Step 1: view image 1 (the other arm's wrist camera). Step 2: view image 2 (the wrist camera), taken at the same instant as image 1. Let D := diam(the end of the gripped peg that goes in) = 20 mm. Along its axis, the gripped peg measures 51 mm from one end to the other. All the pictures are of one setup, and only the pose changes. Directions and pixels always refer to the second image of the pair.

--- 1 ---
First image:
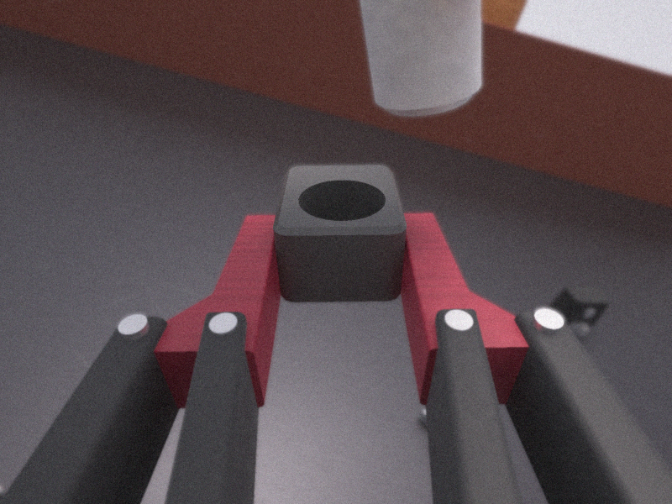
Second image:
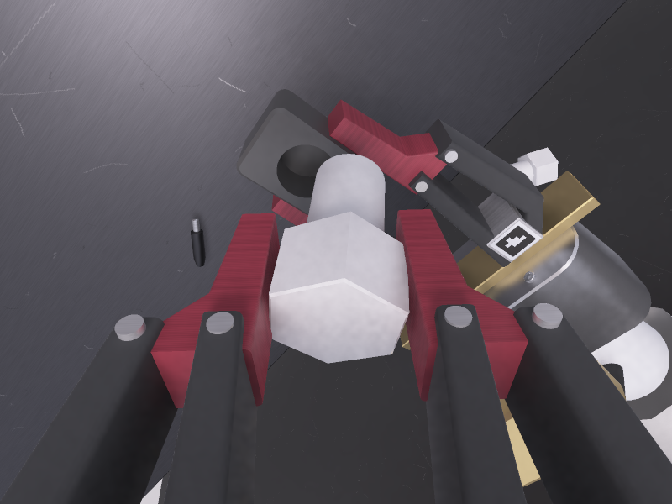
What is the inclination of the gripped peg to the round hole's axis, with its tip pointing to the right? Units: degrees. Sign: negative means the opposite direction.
6
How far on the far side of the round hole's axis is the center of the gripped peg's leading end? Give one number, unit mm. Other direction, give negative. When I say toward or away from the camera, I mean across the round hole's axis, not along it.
-10.5
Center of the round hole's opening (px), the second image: (306, 172)

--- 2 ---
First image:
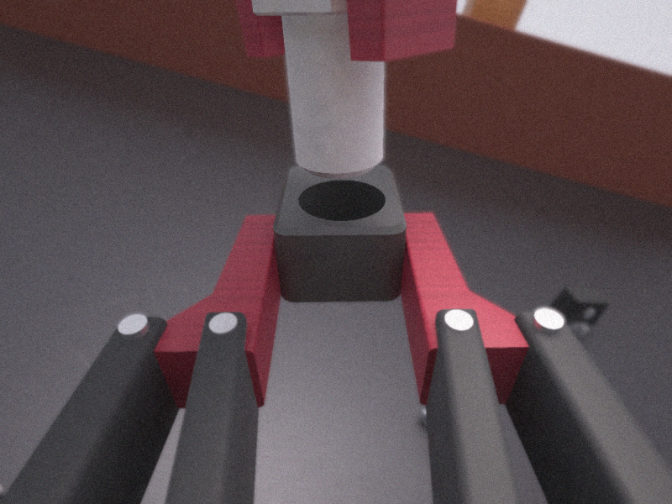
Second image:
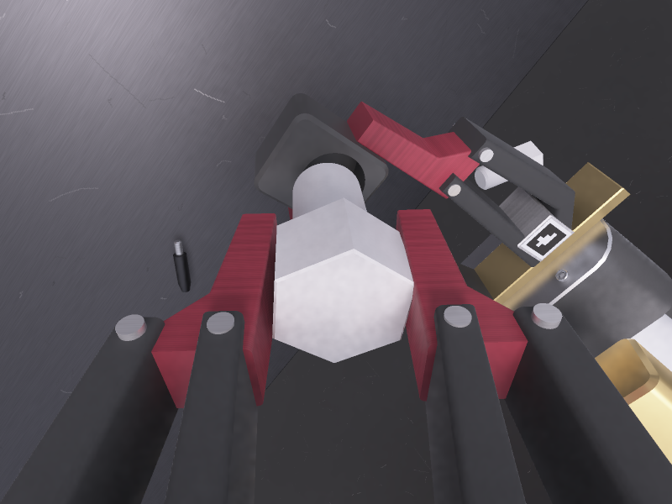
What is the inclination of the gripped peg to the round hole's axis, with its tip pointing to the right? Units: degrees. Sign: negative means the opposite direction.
3
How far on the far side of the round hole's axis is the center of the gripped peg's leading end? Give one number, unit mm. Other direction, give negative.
-2.1
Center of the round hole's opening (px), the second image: (333, 183)
